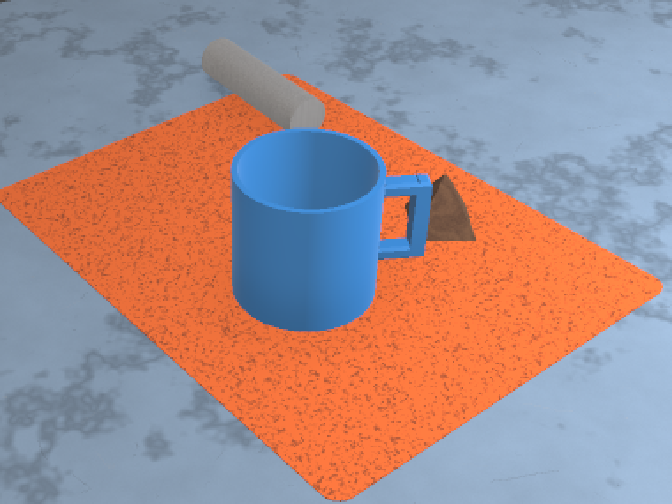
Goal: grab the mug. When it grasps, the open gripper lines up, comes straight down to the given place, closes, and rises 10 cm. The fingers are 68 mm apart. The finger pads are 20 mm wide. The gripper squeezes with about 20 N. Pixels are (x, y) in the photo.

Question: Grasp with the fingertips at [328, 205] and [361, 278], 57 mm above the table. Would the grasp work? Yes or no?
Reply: Yes
